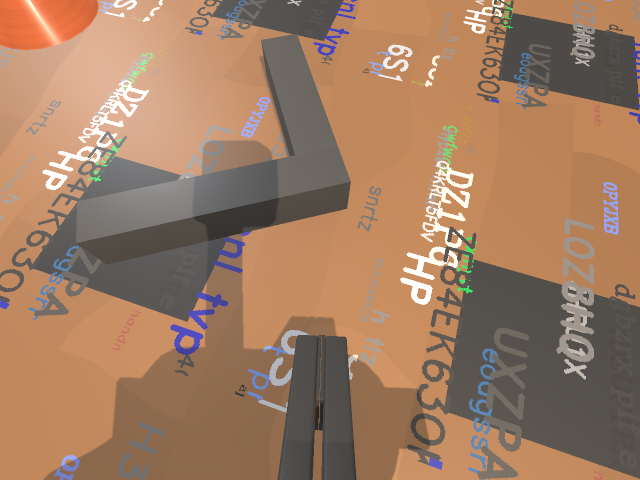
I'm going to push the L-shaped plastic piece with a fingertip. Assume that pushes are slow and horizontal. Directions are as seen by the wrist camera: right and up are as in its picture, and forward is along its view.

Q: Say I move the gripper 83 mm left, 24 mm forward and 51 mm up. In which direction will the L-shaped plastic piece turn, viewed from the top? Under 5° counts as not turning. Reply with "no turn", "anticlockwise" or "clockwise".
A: clockwise
